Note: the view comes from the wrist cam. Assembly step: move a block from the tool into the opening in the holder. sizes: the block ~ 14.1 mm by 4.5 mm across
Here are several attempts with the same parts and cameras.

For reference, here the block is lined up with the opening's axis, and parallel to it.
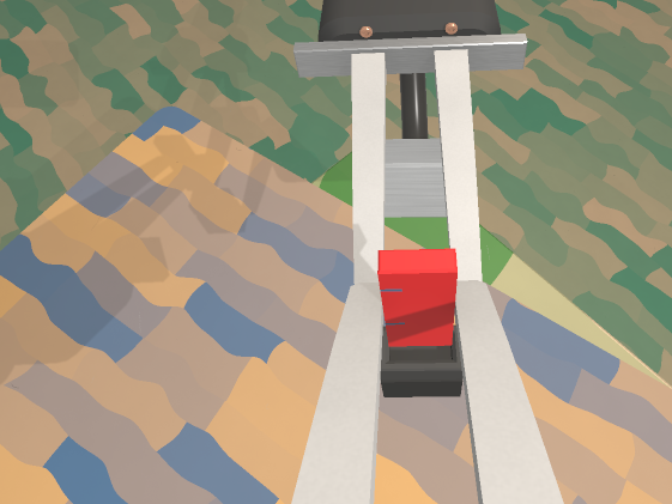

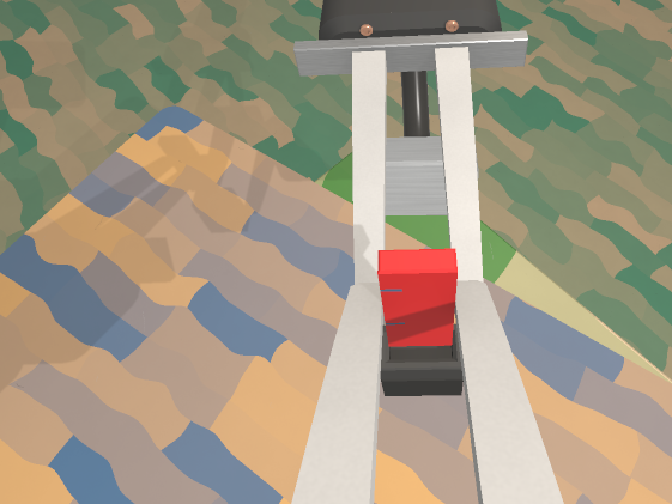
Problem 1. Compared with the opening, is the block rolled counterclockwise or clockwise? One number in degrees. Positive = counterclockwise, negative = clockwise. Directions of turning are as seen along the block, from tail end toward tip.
0.0

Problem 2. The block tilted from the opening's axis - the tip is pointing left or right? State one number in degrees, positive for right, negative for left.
-0.5

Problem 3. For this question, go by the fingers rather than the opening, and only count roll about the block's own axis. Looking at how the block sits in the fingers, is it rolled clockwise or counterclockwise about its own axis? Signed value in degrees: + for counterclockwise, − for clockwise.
0.0
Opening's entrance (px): [420, 345]
